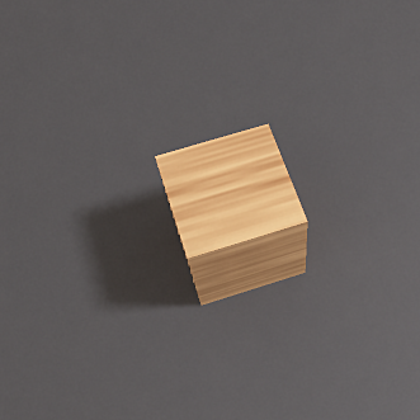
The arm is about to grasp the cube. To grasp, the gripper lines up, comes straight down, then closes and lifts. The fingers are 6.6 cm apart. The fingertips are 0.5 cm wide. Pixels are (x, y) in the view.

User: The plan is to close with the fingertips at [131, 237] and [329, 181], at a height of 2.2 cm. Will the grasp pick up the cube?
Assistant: Yes
